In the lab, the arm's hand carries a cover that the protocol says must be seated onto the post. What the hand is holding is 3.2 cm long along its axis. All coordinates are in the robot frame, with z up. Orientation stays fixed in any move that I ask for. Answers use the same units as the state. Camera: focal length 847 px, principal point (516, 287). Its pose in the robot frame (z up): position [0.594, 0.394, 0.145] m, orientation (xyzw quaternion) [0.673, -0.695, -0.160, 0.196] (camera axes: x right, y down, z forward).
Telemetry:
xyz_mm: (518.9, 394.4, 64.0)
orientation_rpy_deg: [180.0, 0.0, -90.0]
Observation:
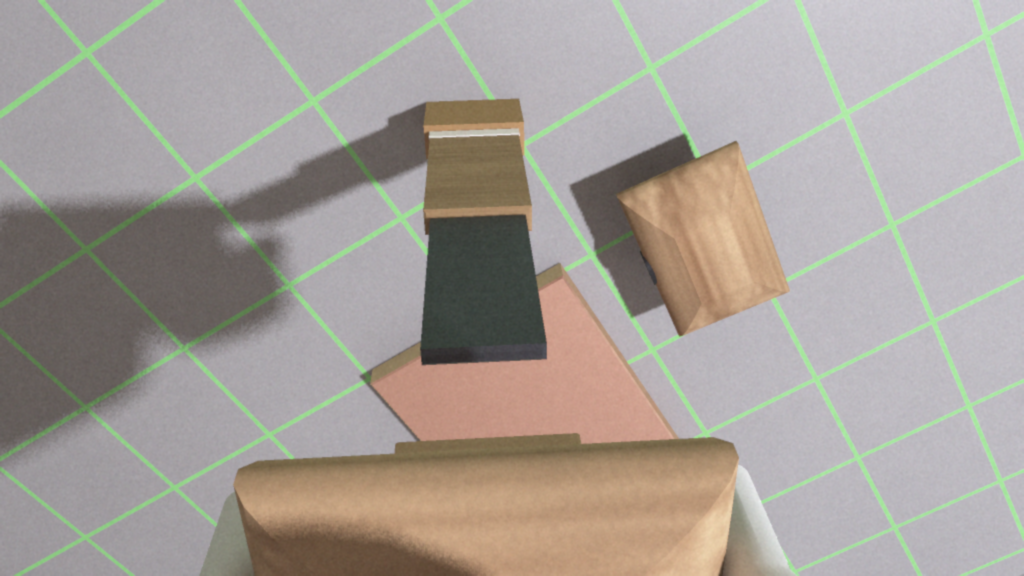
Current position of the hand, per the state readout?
(518.9, 394.4, 64.0)
